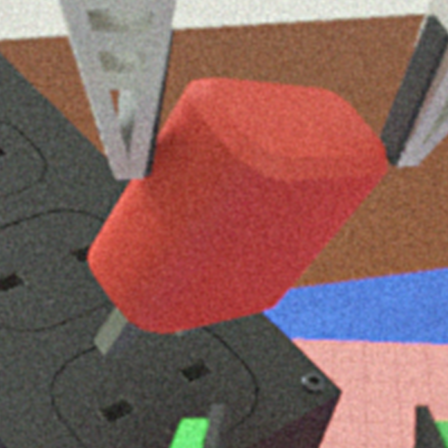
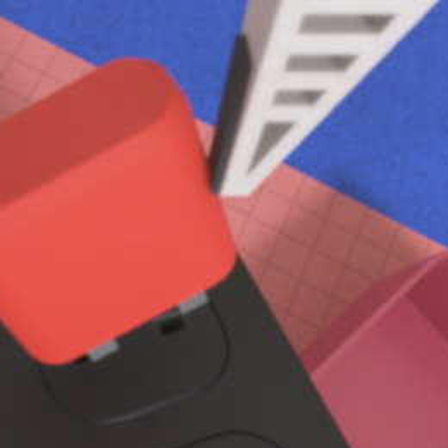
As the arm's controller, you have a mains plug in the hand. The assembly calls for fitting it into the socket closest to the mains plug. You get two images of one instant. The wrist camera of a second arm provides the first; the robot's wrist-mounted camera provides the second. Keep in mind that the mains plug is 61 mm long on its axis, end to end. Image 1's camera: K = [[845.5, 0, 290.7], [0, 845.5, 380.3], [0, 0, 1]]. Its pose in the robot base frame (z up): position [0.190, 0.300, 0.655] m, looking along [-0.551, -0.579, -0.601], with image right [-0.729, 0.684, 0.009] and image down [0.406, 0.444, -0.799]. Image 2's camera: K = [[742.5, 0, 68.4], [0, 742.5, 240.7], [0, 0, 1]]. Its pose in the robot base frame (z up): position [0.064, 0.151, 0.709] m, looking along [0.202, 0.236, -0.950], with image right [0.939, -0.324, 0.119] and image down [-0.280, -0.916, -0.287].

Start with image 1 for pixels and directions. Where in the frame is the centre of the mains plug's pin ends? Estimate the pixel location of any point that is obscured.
[147, 338]
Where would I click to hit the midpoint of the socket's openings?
[157, 389]
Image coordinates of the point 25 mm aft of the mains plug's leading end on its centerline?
[203, 260]
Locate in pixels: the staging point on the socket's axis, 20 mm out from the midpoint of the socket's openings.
[166, 330]
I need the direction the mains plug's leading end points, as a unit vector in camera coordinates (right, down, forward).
[-0.55, 0.60, 0.58]
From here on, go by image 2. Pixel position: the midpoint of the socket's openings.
[129, 337]
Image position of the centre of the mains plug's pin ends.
[147, 325]
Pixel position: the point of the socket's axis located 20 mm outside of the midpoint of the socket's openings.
[137, 297]
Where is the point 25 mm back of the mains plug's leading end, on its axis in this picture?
[112, 264]
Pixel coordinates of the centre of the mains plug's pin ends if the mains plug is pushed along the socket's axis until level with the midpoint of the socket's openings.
[141, 352]
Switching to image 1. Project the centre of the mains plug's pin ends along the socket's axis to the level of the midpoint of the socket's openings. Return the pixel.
[142, 379]
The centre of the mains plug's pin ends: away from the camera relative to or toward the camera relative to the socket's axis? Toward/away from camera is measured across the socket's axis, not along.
away
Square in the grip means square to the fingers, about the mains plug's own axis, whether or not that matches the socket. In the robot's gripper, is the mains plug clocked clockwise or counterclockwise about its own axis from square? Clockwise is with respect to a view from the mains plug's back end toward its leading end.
counterclockwise
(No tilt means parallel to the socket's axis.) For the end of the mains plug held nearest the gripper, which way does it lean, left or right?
right
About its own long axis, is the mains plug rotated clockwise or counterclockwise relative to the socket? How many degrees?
counterclockwise, 1 degree
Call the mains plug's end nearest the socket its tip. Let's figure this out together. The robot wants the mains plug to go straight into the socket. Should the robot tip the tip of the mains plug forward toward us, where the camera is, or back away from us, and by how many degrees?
Back away from us, 5 degrees.
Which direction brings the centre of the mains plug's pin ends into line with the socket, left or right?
right
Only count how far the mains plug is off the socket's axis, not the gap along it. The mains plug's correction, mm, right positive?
3.8 mm
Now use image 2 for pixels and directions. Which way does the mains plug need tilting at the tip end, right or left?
Left
